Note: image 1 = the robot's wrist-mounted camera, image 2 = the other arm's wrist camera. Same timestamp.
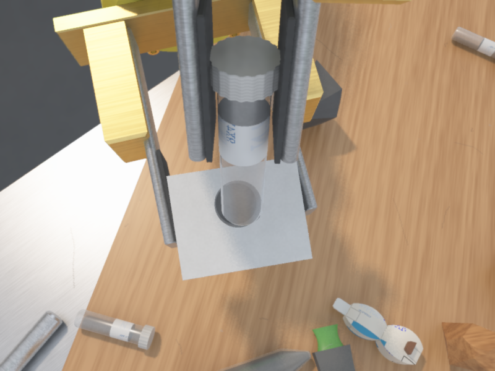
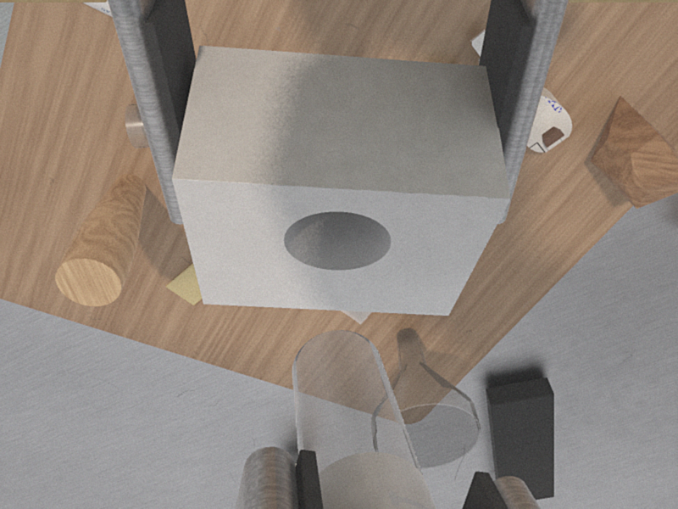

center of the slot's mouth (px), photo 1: (238, 203)
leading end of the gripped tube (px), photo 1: (242, 210)
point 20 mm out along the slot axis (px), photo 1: (240, 204)
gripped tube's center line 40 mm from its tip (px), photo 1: (244, 81)
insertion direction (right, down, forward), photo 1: [-0.05, 0.04, 1.00]
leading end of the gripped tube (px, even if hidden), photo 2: (336, 366)
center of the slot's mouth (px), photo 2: (337, 243)
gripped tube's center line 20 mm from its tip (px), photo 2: (362, 485)
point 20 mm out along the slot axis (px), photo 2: (334, 393)
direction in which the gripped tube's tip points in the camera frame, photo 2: [-0.11, -0.34, 0.93]
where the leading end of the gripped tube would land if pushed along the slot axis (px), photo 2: (338, 250)
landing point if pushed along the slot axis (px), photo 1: (239, 209)
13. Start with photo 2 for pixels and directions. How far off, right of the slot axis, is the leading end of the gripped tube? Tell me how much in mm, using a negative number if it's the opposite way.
0
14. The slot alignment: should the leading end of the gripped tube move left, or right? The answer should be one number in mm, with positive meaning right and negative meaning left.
0
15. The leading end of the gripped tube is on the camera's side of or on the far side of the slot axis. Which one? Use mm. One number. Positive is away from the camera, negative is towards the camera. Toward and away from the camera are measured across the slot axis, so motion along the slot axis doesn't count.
2
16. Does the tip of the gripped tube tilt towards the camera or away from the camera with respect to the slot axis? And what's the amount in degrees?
away, 38.1 degrees
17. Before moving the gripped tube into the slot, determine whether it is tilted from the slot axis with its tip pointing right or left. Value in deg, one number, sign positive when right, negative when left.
-6.9
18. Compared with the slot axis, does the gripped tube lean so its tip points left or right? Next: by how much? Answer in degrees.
left, 6.9 degrees
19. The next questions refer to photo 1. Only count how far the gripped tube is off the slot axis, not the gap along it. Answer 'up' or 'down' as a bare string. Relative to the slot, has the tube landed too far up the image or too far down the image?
down
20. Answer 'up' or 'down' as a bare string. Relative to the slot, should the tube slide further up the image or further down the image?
up
